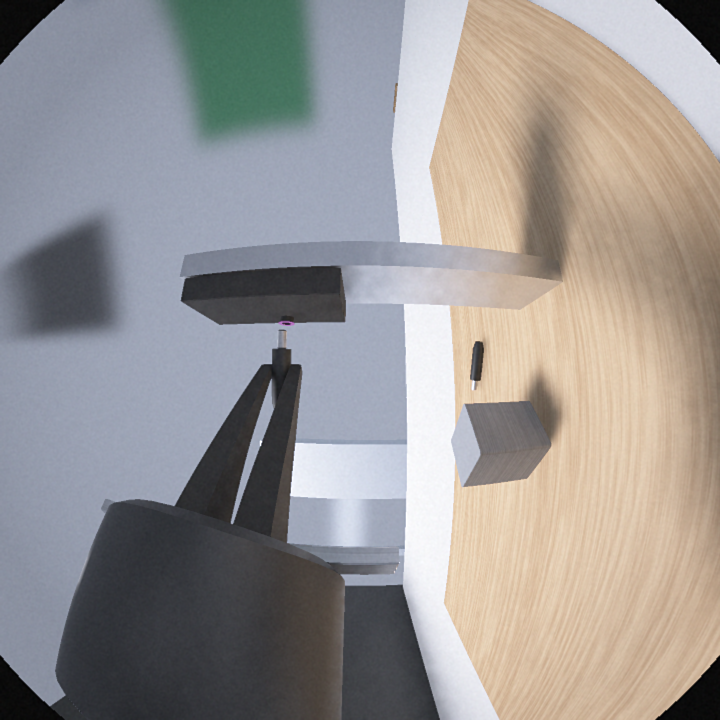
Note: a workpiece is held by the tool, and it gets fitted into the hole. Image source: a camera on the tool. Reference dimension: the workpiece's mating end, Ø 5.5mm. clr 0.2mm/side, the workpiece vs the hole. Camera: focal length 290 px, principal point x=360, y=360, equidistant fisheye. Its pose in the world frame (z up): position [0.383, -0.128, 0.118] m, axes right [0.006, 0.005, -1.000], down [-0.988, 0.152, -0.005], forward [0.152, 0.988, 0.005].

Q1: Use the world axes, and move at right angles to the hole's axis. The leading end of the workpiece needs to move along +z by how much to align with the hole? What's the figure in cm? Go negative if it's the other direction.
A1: 0.09
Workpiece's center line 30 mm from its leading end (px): x=281, y=382
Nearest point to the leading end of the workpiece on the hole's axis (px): x=285, y=334
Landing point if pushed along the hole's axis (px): x=283, y=318
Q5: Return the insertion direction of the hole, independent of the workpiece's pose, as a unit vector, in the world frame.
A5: [1.00, 0.00, 0.00]
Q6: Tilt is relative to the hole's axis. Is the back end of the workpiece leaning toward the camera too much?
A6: No
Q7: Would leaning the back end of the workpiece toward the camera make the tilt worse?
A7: No
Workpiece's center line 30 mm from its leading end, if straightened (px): x=279, y=382
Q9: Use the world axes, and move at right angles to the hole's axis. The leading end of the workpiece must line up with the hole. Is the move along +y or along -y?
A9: +y
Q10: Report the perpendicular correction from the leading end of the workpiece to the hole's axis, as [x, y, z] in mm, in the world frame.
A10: [0.0, 11.9, 0.9]
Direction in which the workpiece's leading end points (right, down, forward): [0.01, -1.00, 0.02]
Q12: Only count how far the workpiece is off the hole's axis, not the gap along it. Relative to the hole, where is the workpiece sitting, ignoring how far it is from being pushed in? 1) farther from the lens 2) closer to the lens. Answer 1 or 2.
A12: 2
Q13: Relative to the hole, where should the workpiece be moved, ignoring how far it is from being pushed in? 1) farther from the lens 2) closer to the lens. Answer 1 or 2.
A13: 1
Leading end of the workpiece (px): x=282, y=329
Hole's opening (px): x=286, y=323
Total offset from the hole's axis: 1.19 cm
